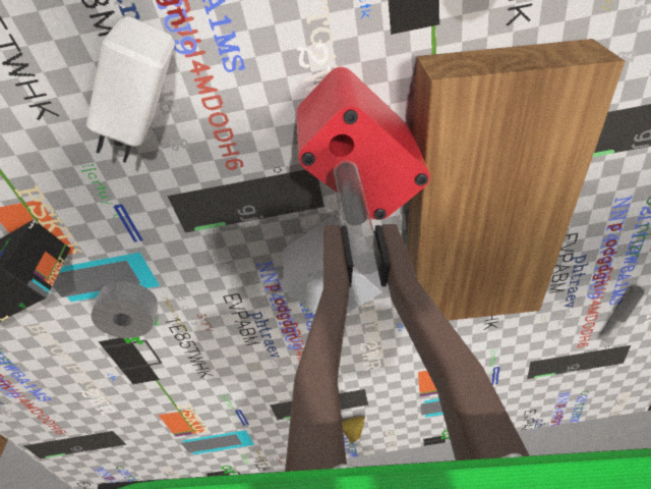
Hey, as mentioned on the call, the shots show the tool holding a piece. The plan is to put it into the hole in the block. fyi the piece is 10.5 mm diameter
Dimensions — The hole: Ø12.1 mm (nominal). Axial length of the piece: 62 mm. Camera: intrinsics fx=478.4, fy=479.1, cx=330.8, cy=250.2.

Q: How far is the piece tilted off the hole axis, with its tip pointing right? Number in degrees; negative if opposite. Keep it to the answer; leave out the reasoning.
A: -1
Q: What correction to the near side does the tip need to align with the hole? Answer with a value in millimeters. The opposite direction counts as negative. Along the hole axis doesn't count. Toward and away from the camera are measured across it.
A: 2.1
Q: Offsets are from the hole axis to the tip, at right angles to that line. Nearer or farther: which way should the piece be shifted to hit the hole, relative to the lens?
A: Nearer
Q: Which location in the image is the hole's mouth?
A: (341, 145)
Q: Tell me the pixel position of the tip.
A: (345, 169)
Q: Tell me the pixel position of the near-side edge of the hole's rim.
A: (339, 134)
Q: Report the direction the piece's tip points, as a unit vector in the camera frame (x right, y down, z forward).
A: [-0.10, -0.65, 0.75]
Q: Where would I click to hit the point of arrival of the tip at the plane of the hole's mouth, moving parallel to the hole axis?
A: (341, 149)
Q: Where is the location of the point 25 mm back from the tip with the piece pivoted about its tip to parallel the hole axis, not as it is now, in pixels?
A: (351, 202)
